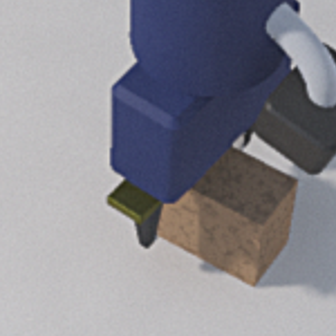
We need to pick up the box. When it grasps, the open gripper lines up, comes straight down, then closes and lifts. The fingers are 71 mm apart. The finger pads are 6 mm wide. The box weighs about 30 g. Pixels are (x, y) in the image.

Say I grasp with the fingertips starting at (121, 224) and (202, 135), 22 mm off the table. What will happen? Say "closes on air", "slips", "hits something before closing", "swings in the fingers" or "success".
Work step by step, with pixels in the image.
Way in: clear.
The fingers overlap it by 30 mm from their tips.
Width at the pads: 33 mm
Once gripped, the pads press on it head-on.
Weight: about 30 g
Center of mass: (217, 204), 33 mm horizontally from the middle of where it's gripped
The pads can hold that.
Answer: success
